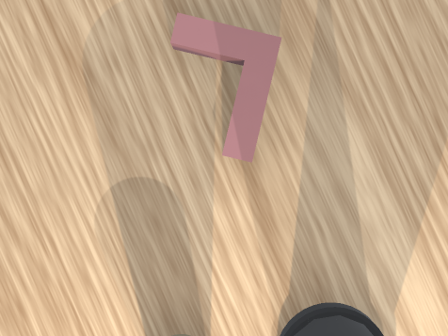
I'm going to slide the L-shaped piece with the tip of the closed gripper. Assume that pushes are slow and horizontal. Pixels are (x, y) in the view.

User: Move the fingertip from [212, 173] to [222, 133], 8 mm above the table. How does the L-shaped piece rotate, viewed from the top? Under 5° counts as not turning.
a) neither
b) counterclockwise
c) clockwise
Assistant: a

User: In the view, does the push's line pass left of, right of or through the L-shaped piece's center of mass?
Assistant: Through it

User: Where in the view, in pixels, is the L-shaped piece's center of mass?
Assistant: [236, 76]

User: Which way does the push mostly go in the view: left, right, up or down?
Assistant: up
